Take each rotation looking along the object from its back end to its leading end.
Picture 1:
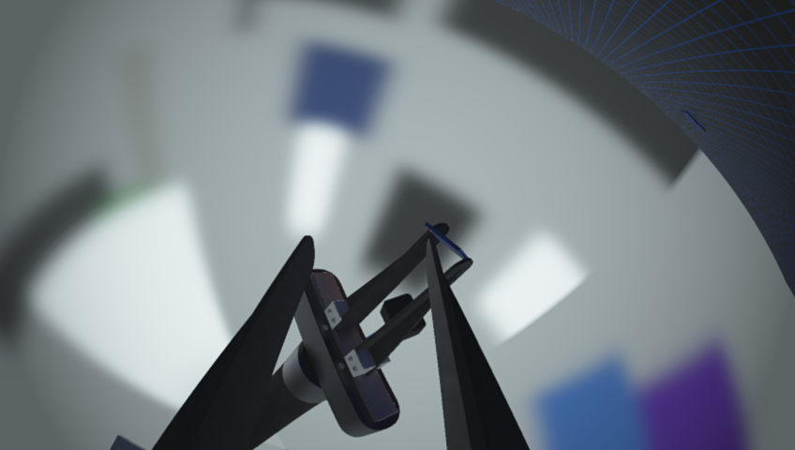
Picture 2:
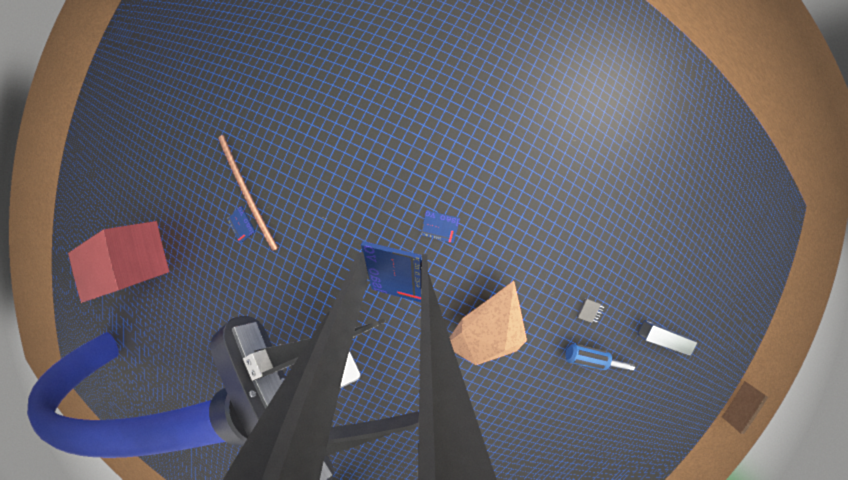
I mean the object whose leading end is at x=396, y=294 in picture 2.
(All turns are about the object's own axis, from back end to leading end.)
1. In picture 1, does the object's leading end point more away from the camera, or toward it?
Toward
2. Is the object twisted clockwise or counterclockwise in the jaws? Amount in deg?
Clockwise, 16°
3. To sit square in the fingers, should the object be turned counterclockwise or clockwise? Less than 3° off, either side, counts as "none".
Counterclockwise
